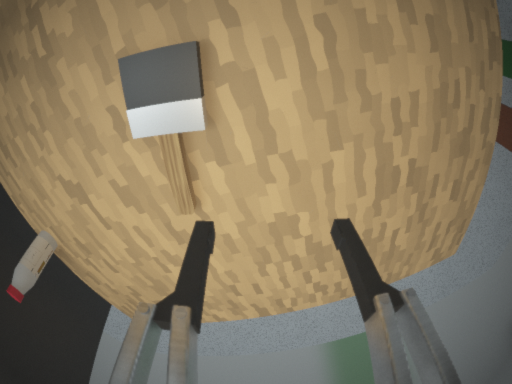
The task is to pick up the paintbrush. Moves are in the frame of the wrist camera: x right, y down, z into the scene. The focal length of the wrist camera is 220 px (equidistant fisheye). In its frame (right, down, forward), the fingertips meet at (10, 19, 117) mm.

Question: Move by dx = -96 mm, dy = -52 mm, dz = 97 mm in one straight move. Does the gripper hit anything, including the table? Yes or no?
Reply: Yes

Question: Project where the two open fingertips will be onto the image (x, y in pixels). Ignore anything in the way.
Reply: (145, 161) and (203, 159)

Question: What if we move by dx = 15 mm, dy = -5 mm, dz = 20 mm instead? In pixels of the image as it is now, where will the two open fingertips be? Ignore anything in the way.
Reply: (244, 215) and (343, 213)

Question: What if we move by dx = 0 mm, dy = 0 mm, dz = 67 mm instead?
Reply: (229, 215) and (305, 214)

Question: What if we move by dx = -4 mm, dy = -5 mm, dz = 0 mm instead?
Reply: (206, 217) and (324, 216)

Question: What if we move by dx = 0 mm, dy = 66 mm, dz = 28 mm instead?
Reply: (225, 308) and (313, 305)
